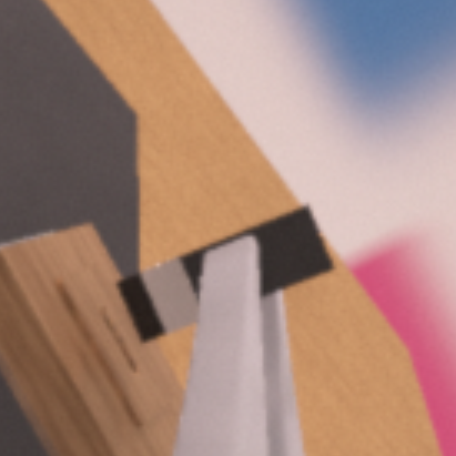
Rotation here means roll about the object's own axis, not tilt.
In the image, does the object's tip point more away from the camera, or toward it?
Away

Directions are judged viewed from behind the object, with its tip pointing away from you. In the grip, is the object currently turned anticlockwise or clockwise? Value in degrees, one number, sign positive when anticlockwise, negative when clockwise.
-28

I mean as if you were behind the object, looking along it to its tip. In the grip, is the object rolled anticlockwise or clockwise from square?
Clockwise
